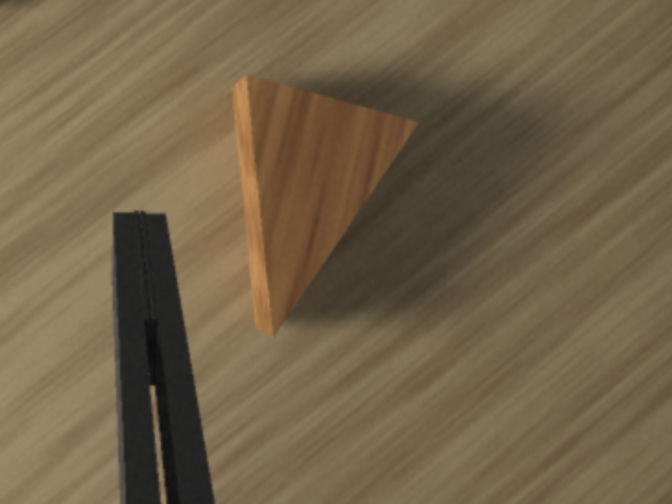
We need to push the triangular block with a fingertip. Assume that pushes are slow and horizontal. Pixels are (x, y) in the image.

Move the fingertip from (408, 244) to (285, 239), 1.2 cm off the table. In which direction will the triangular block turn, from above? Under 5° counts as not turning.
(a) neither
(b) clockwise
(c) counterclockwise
b
